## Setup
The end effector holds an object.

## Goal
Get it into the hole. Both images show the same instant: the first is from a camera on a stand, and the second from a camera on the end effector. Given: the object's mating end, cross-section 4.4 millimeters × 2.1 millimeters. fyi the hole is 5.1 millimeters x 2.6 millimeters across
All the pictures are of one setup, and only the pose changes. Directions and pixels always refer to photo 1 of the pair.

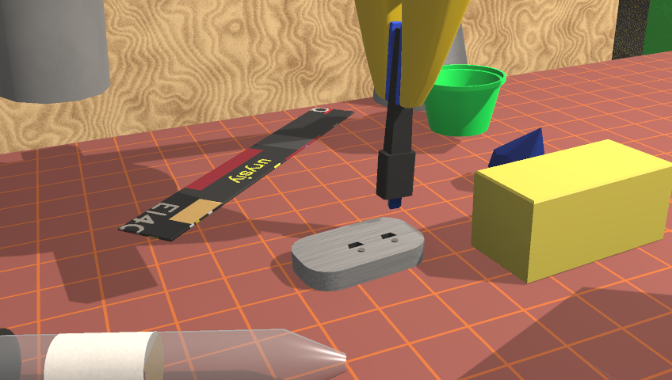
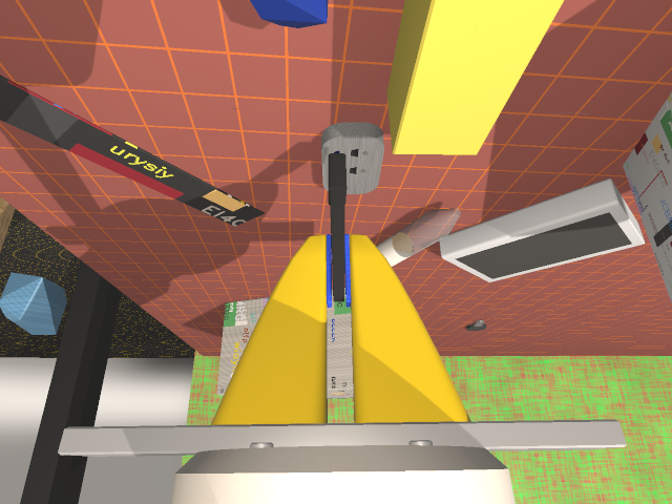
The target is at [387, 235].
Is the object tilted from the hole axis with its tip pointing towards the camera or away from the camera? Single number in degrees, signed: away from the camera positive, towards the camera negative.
-3

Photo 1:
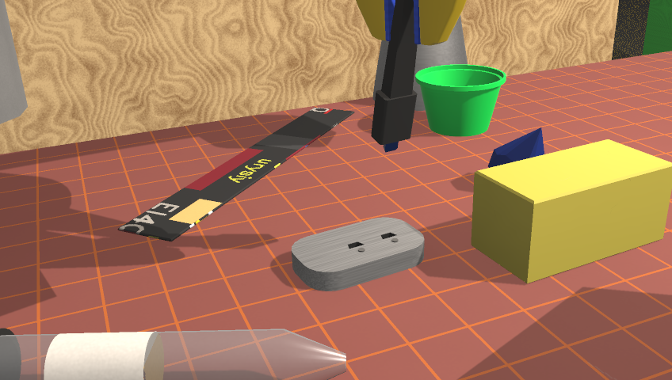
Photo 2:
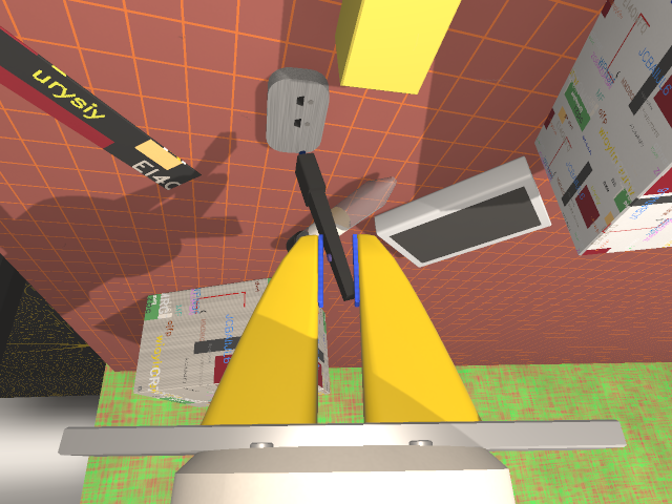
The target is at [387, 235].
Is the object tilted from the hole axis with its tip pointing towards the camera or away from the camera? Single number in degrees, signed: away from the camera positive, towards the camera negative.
12

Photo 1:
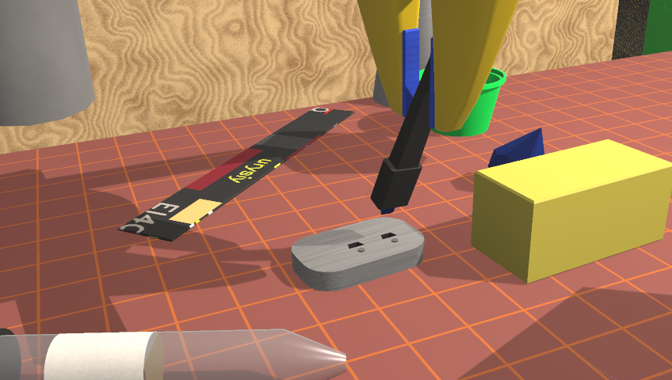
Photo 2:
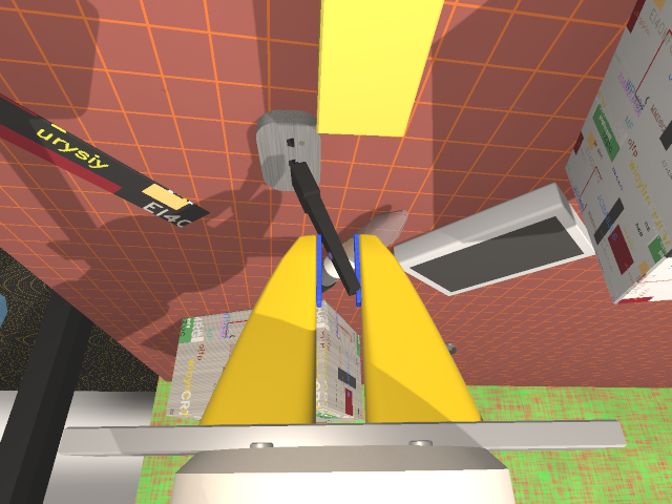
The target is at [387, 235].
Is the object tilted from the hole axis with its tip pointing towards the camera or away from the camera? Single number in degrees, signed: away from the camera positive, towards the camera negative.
14
